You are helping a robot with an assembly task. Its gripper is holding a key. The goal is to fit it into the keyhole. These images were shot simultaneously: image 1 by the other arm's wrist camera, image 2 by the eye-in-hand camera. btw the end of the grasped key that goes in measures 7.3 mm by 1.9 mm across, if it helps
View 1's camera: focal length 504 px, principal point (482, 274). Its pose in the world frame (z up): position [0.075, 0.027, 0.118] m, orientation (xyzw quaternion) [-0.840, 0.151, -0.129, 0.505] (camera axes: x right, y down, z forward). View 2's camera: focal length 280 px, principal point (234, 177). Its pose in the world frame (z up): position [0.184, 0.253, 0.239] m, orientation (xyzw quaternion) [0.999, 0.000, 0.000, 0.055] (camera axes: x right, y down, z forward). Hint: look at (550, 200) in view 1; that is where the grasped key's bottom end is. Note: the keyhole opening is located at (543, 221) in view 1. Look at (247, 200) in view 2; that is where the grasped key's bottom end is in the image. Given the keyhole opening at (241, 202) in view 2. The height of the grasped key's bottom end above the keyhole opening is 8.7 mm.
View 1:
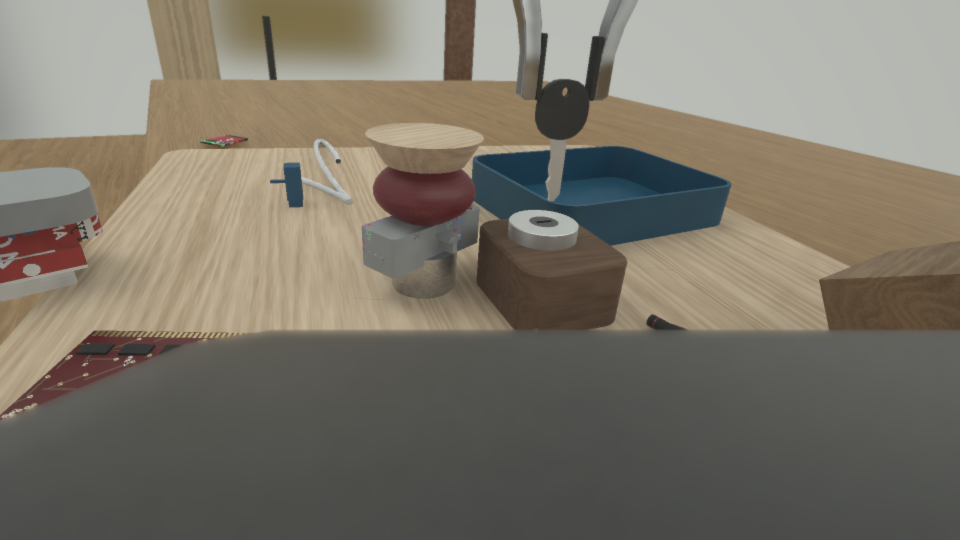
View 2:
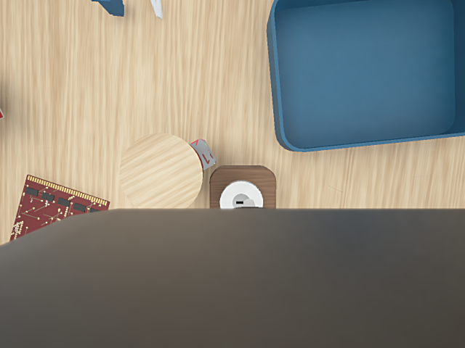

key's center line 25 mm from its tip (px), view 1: (557, 145)
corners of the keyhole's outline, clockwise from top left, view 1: (535, 221), (550, 220), (552, 221), (537, 223)
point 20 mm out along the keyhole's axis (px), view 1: (549, 178)
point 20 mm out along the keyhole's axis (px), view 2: (242, 208)
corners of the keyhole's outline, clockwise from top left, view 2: (236, 201), (246, 201), (246, 204), (236, 204)
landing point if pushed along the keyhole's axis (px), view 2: (247, 197)
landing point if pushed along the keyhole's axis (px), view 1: (548, 218)

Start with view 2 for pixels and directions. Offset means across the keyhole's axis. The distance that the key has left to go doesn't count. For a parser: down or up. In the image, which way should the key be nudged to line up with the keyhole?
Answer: down

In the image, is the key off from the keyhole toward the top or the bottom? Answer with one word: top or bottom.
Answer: top

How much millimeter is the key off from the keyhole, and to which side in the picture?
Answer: 4.2 mm to the right

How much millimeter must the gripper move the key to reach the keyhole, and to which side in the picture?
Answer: 4.2 mm to the left
